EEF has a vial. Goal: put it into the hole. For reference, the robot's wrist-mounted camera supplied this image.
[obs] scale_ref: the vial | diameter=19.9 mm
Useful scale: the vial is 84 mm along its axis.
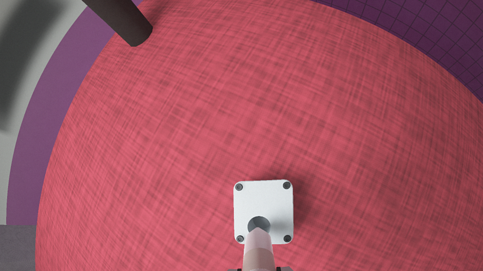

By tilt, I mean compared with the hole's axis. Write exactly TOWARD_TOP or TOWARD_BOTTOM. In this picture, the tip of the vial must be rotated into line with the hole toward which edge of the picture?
TOWARD_BOTTOM

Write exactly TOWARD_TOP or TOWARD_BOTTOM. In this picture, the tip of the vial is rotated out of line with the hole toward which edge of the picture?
TOWARD_TOP

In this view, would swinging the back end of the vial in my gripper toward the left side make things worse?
No

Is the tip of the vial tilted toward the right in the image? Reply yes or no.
no

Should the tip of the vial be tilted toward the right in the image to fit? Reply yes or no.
yes
